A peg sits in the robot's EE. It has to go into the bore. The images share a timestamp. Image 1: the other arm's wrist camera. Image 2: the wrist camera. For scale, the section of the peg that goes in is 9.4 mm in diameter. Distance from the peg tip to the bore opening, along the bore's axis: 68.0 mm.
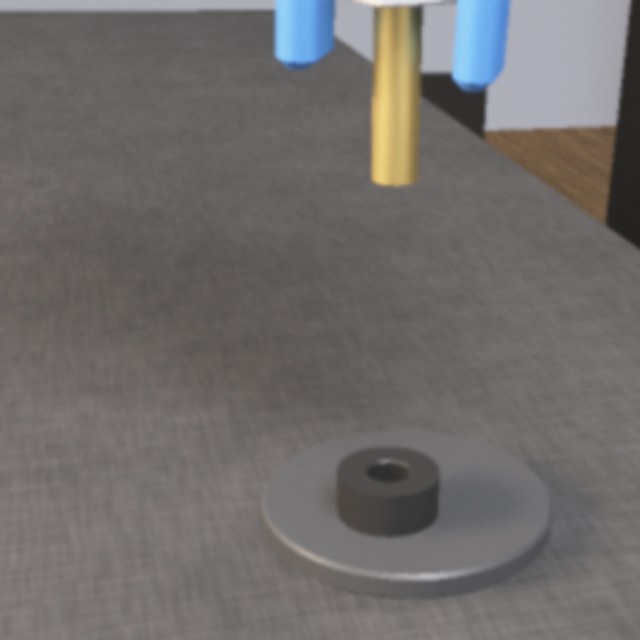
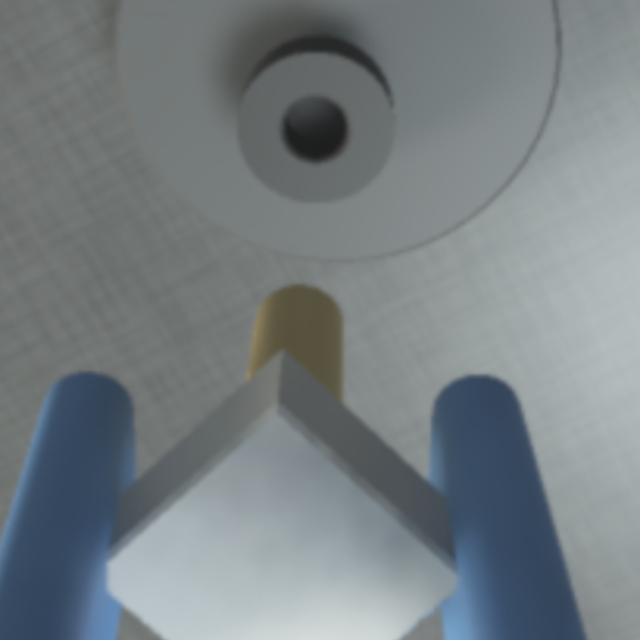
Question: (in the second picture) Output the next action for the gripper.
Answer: It's lined up and straight, so push it straight in.
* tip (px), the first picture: (394, 179)
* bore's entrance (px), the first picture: (388, 470)
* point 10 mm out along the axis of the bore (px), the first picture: (389, 432)
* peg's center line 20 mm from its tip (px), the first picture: (396, 77)
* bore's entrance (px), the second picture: (315, 129)
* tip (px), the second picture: (299, 325)
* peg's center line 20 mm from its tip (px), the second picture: (291, 420)
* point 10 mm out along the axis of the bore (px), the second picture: (313, 150)
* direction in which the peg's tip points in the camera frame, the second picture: [0.02, -0.30, 0.95]
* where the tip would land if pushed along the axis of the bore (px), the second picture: (315, 129)
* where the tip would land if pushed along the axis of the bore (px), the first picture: (388, 470)
